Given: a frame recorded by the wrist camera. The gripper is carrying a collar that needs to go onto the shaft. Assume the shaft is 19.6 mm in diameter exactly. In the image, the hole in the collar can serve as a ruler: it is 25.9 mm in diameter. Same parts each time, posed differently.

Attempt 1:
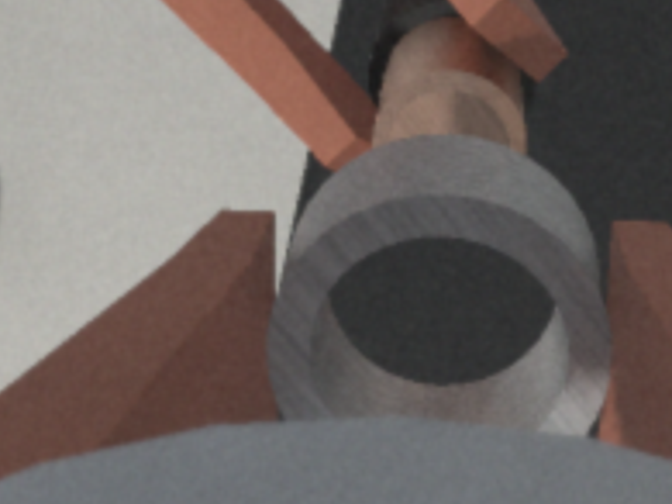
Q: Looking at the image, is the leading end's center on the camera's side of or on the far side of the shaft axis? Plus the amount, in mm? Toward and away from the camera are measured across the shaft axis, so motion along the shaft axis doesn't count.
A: Far side, 5.8 mm
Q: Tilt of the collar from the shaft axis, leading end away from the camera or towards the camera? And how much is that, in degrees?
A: 0°
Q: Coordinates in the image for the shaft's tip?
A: (449, 150)
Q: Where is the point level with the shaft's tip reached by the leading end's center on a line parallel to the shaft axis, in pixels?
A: (447, 193)
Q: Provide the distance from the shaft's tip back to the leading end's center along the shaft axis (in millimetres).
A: 28.4 mm

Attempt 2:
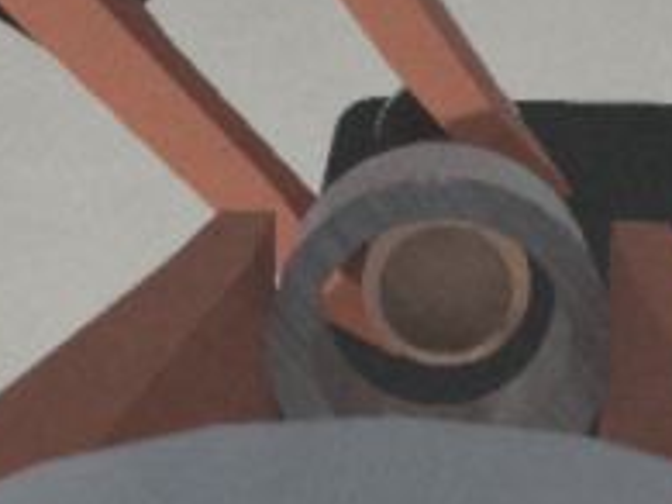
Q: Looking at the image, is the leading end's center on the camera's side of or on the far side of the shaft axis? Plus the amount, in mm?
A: Camera's side, 1.3 mm
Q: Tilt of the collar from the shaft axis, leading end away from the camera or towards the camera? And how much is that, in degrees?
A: Away, 2°
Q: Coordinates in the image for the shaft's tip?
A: (445, 291)
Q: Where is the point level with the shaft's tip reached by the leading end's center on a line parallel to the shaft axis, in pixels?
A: (440, 280)
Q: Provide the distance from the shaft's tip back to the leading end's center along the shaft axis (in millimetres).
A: 6.1 mm

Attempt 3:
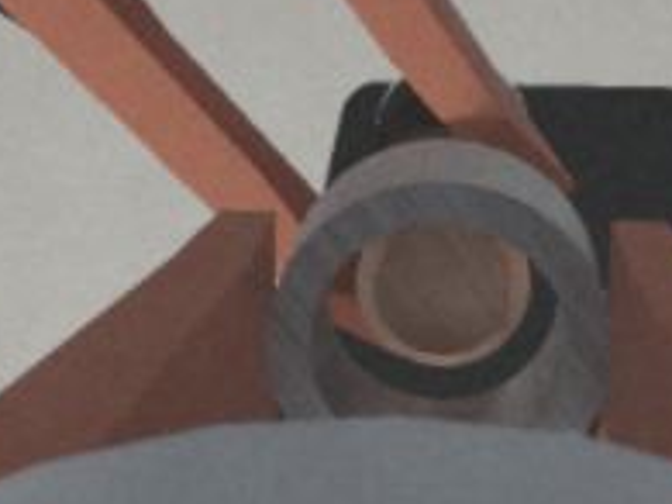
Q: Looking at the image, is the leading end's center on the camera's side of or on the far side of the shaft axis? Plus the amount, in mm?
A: 0.0 mm
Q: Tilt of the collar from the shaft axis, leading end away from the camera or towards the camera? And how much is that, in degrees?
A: 0°
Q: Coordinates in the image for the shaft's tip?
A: (442, 289)
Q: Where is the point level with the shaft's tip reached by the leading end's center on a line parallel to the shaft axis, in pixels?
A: (442, 289)
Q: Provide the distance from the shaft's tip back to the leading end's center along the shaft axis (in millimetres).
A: 0.8 mm

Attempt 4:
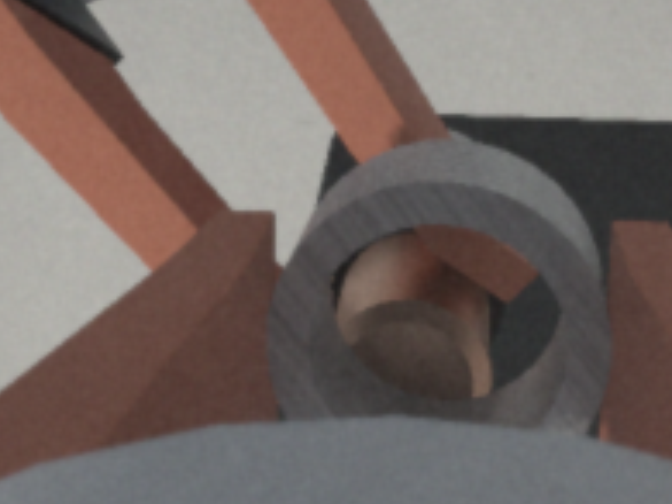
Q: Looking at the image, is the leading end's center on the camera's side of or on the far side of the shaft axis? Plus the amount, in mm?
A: Camera's side, 11.9 mm
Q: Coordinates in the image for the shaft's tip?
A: (405, 386)
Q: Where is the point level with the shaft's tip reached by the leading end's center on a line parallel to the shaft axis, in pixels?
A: (447, 290)
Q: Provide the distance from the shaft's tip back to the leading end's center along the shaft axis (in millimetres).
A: 0.7 mm

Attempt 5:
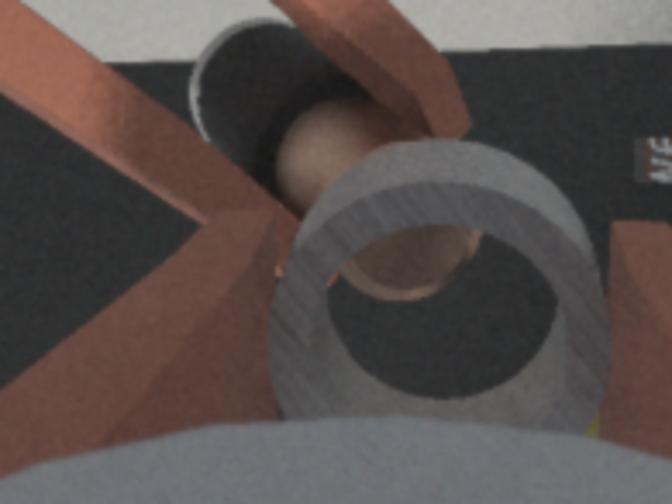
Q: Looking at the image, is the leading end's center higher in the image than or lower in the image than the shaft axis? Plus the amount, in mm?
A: Lower, 4.0 mm
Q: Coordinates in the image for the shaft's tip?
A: (410, 226)
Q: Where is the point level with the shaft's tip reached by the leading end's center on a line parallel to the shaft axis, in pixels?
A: (410, 259)
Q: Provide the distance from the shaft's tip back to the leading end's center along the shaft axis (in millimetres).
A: 12.6 mm

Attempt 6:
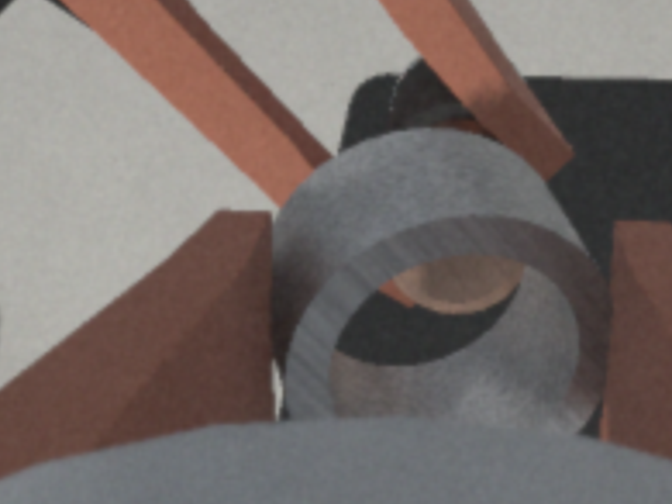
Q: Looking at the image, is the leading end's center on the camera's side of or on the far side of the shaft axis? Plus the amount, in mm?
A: Camera's side, 3.3 mm
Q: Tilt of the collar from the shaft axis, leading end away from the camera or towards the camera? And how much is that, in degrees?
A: Towards, 14°
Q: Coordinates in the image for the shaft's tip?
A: (456, 244)
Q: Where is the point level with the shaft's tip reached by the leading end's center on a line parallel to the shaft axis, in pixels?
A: (420, 215)
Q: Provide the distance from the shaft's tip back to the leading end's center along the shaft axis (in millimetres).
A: 22.8 mm

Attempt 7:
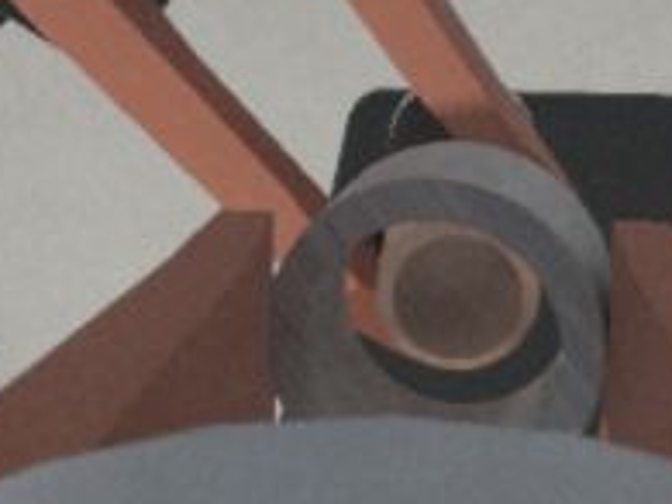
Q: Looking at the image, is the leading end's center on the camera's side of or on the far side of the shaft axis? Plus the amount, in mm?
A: Camera's side, 4.1 mm
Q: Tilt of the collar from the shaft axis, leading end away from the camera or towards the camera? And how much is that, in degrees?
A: Away, 1°
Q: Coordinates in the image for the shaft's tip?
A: (457, 298)
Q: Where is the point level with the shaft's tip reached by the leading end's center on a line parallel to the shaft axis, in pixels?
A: (460, 265)
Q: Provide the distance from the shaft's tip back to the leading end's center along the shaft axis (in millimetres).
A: 11.2 mm

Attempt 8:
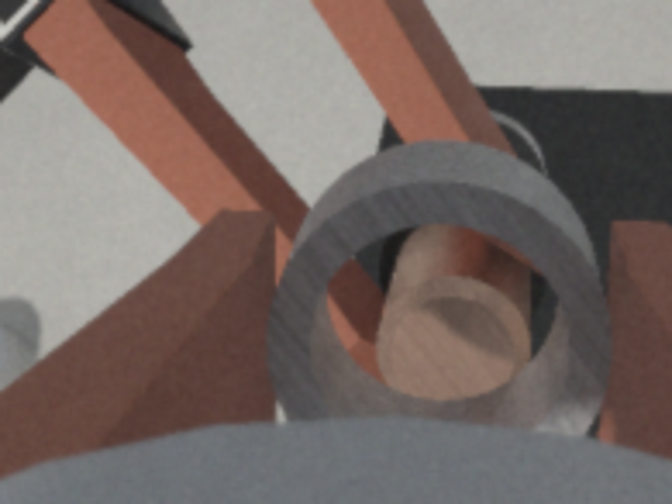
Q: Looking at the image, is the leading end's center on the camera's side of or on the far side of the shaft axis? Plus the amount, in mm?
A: Camera's side, 14.6 mm
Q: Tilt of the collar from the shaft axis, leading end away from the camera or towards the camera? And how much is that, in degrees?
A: Away, 2°
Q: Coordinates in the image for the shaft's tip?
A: (452, 355)
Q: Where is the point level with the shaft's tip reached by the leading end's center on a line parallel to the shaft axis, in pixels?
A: (450, 243)
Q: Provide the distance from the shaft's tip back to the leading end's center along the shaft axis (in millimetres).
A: 17.9 mm
